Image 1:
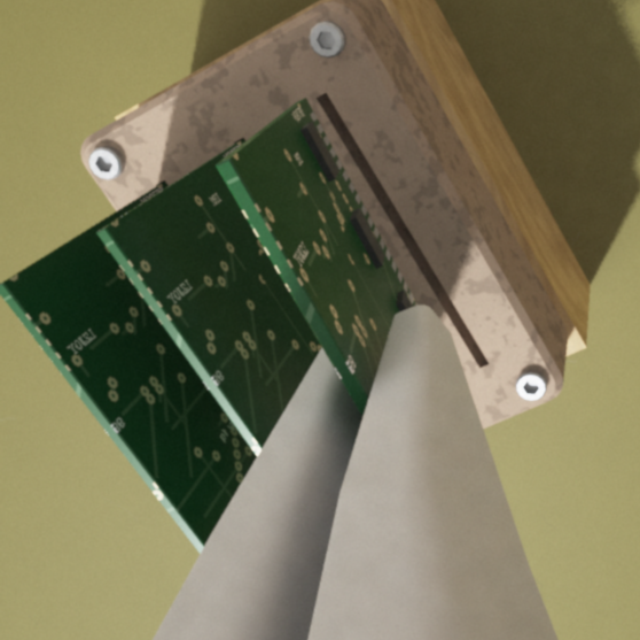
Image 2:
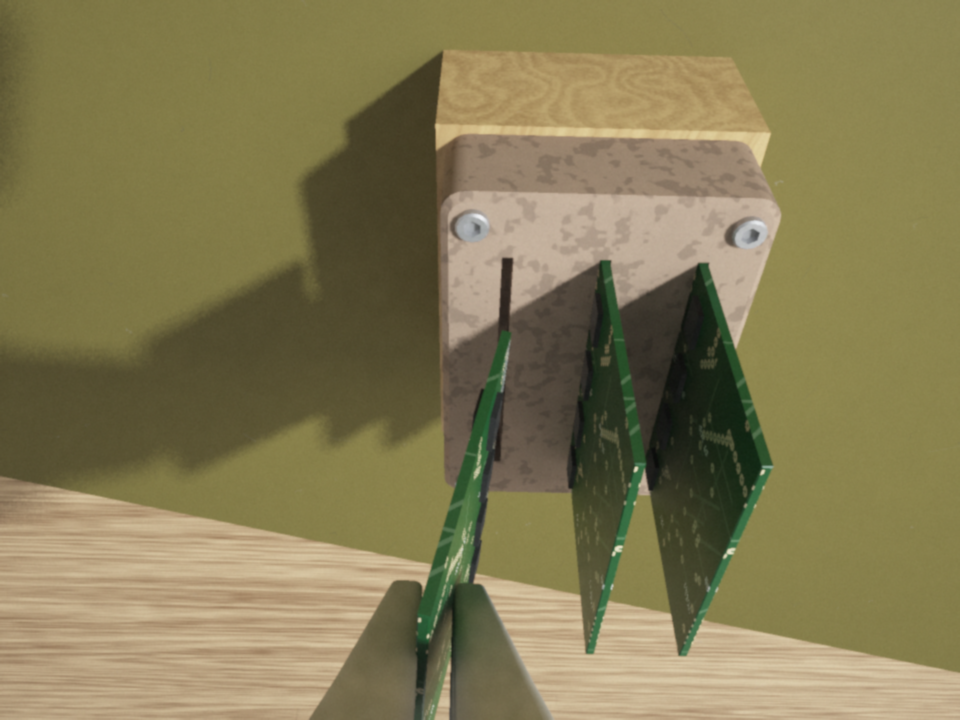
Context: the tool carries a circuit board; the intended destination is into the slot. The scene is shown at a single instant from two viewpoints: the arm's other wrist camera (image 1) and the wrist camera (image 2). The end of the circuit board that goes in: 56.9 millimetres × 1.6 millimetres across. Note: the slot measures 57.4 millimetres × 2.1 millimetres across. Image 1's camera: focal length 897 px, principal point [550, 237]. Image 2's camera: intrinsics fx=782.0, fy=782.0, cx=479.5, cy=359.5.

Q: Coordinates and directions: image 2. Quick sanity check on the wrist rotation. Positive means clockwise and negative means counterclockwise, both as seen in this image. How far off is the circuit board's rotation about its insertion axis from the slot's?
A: 3°

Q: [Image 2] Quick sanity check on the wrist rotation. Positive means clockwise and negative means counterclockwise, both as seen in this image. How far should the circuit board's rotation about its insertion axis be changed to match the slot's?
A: -3°

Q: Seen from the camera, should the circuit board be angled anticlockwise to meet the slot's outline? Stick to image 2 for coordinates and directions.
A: Yes

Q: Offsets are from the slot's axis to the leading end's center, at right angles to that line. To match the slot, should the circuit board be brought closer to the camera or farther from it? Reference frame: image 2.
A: Closer

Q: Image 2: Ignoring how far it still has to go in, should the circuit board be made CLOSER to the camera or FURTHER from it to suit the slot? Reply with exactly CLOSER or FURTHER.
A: CLOSER

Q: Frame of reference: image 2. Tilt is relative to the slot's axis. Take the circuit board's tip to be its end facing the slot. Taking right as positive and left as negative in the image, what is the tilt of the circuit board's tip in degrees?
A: 12°

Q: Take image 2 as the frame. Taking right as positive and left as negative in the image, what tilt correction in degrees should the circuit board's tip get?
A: -12°

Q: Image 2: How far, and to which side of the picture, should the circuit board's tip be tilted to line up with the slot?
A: 12° to the left

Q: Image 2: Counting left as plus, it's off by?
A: 1.9 mm
